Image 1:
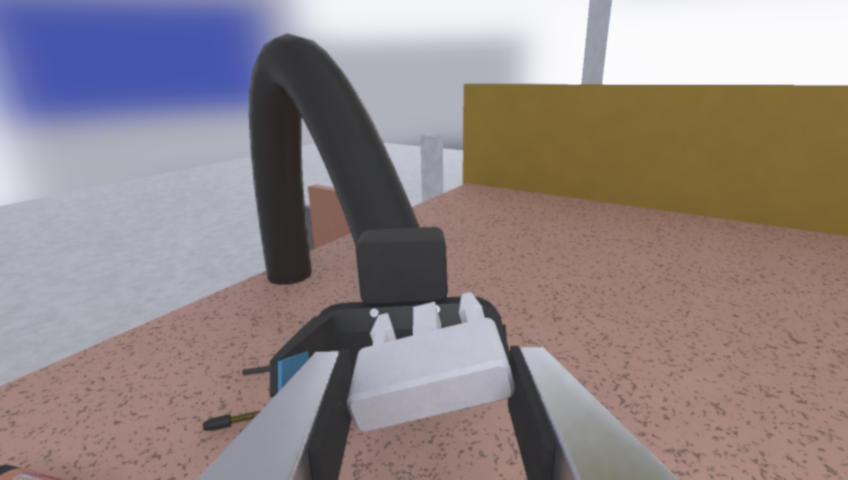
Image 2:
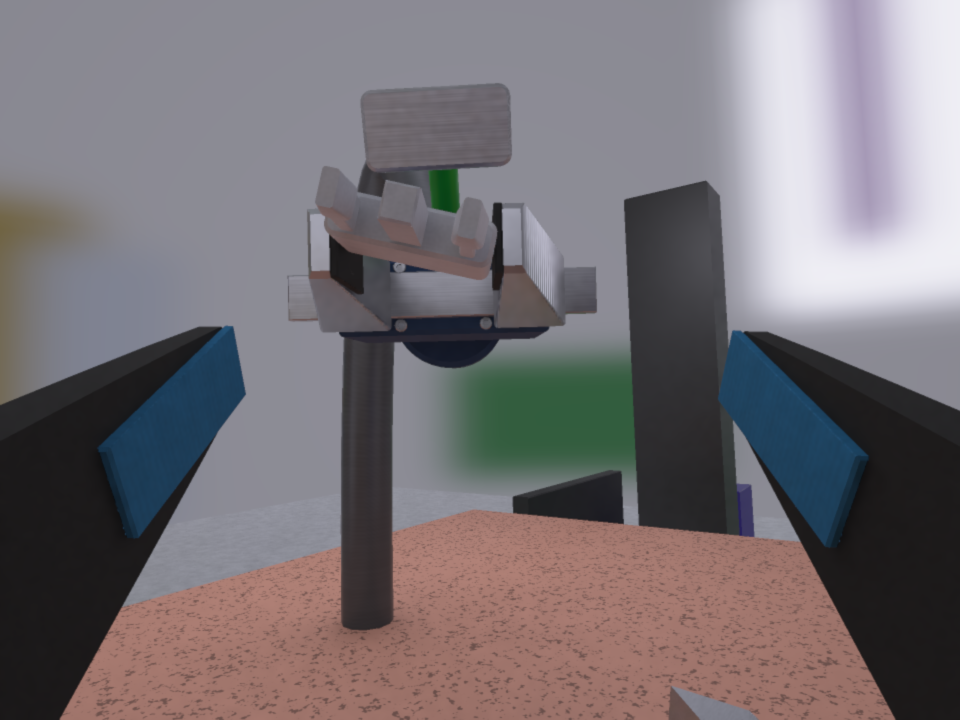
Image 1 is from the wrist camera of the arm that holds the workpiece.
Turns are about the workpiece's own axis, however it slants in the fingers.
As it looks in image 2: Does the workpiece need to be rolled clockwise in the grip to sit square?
No
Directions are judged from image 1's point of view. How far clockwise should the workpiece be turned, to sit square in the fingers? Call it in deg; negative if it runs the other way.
+14
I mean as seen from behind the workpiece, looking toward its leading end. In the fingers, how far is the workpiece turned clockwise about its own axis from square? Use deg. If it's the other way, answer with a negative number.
-14
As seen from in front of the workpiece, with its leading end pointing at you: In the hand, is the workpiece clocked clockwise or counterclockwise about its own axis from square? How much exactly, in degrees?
Clockwise, 14 degrees
